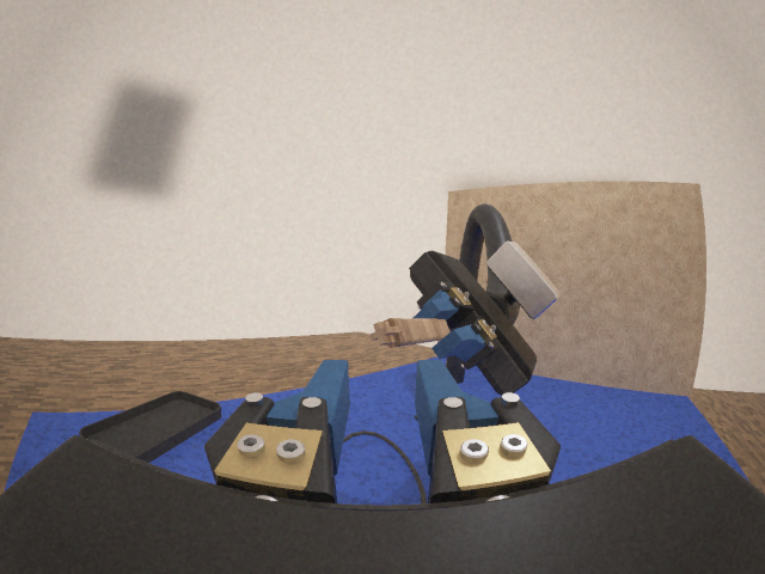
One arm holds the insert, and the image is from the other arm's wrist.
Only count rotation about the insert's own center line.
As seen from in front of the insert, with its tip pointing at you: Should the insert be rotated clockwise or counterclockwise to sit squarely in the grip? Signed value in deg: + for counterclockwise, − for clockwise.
16

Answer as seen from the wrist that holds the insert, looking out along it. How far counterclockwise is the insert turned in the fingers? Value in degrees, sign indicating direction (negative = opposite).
16

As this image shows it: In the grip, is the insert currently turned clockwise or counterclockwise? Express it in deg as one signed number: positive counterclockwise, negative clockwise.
-16

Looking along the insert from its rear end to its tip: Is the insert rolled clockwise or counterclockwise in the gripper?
Counterclockwise
